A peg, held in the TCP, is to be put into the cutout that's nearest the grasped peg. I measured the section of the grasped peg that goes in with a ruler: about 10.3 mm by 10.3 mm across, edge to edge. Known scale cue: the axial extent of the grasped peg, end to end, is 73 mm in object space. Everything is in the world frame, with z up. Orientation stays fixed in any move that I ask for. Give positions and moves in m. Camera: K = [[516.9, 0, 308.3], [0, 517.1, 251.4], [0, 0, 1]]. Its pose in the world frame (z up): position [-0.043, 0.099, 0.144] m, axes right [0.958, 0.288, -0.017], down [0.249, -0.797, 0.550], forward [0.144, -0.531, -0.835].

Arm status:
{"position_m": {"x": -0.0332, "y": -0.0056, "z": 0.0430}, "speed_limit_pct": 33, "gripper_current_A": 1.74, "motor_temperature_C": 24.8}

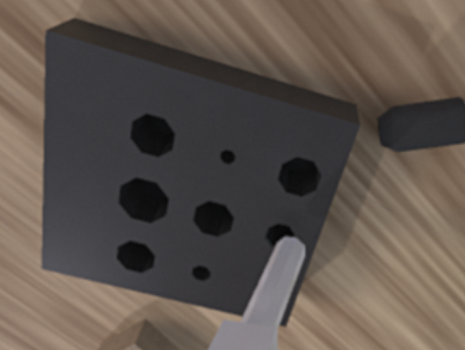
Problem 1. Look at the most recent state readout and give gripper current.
1.74 A
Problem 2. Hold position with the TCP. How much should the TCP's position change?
{"x": 0.0000, "y": 0.0000, "z": 0.0000}
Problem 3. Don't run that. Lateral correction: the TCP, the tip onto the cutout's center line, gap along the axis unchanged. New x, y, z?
{"x": -0.0373, "y": -0.0082, "z": 0.0430}
